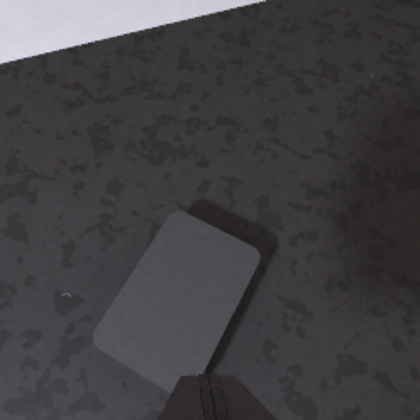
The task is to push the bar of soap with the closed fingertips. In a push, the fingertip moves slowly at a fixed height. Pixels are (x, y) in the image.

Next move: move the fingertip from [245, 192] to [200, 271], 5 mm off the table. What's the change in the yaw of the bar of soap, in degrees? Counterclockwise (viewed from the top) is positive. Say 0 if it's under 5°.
0
